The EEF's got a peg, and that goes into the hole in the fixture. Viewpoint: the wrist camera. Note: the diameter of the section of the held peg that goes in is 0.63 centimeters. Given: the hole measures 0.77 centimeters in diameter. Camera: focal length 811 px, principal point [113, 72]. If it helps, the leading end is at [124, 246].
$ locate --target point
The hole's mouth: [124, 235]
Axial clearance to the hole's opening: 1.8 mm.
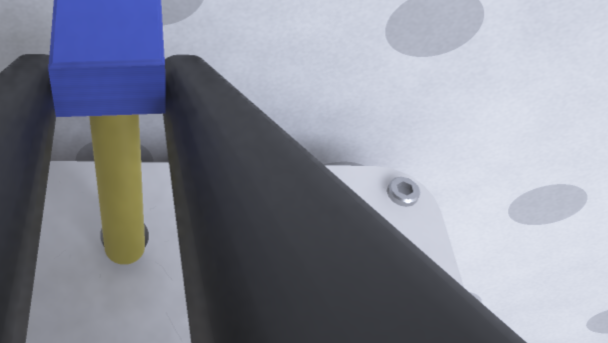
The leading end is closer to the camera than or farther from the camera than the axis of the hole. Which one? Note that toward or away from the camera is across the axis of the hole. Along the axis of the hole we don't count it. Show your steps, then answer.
Leading end at [124, 246], hole at [124, 235]
Gap along the axis ≈ 1.8 mm
Pushed straight in, it lands at [124, 252]
Its miss has a component of 17.3 px closer to the camera
Scale that way ≈ 5.63 px/mm
Offset = 17.3 / 5.63 = 3.1 mm
Final answer: closer
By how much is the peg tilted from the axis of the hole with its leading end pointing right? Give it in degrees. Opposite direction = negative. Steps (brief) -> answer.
Leading end at [124, 246]
30 mm back along its center line: [114, 120]
If it were straight, that would be at [128, 123]
The difference has a component of 14.2 px left
At about 7.9 px/mm, that's 14.2 / 7.9 = 1.8 mm
Its back end leans asin(1.8 / 30) = 3° that way, so its leading end points right
Final answer: 3
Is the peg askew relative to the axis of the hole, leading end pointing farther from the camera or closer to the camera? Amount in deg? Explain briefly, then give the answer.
Leading end at [124, 246]
30 mm back along its center line: [114, 120]
If it were straight, that would be at [128, 123]
The difference has a component of 2.3 px farther from the camera
At about 6.16 px/mm, that's 2.3 / 6.16 = 0.4 mm
Its back end leans asin(0.4 / 30) = 1° that way, so its leading end points closer to the camera
Final answer: 1° closer
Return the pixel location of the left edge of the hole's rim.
[100, 234]
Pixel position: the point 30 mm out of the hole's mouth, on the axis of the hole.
[128, 113]
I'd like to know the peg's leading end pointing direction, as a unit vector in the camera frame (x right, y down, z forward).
[0.05, 0.69, 0.73]
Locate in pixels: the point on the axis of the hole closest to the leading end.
[124, 229]
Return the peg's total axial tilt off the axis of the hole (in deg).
3
